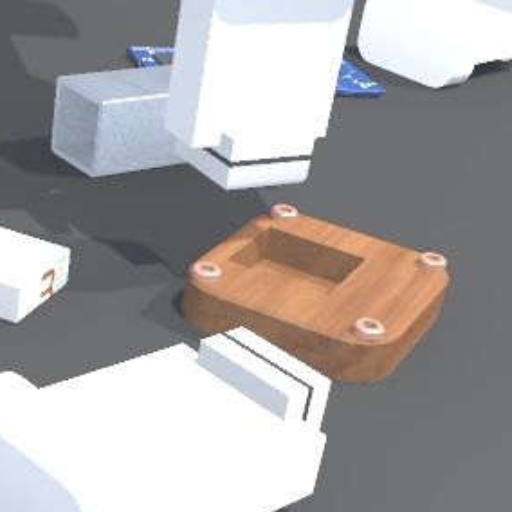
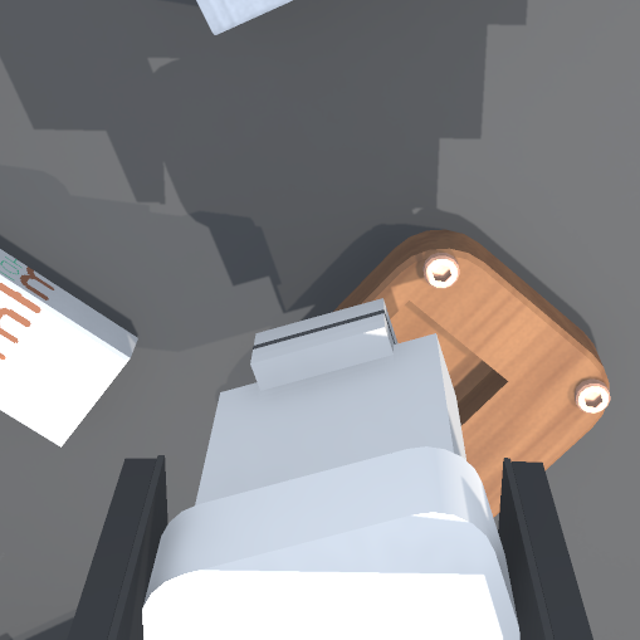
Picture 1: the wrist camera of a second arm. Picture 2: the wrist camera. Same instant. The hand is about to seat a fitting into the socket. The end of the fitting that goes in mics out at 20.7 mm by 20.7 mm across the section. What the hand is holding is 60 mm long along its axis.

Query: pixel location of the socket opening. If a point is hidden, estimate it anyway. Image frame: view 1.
[297, 259]

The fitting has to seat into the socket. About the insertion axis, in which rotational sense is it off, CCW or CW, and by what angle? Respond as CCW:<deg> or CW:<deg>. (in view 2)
CW:31

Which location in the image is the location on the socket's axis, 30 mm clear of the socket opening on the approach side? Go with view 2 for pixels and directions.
[422, 486]

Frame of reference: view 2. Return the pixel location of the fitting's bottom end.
[339, 369]

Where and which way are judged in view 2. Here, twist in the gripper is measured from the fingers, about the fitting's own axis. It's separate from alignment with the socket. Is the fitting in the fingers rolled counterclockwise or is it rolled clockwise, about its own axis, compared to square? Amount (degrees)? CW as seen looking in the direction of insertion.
18 degrees counterclockwise

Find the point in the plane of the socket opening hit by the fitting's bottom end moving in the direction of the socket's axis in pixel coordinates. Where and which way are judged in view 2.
[340, 325]

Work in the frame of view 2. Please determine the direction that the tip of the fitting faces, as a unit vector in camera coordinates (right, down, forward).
[-0.01, -0.34, 0.94]

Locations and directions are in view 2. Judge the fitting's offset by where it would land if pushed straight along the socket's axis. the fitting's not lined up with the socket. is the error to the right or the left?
to the left

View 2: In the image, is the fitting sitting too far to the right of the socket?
No

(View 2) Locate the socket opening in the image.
[413, 386]

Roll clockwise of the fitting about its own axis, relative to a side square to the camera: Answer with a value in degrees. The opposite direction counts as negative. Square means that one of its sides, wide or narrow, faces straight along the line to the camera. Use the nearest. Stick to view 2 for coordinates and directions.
-19

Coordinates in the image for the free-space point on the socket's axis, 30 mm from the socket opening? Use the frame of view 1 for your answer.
[326, 124]

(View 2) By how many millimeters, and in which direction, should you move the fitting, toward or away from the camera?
12.4 mm away from the camera

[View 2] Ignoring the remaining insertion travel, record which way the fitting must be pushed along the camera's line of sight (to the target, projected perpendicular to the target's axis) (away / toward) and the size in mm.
Away, 12.4 mm

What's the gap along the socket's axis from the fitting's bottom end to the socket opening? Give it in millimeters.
15.4 mm

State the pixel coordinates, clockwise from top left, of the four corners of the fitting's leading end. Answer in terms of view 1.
[176, 154], [250, 147], [302, 182], [226, 190]

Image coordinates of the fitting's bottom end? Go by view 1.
[239, 168]

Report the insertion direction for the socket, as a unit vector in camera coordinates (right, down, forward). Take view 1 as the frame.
[-0.13, 0.80, 0.58]

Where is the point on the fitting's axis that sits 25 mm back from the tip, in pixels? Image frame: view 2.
[336, 457]

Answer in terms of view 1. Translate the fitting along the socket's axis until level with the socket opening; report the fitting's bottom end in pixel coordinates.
[227, 234]
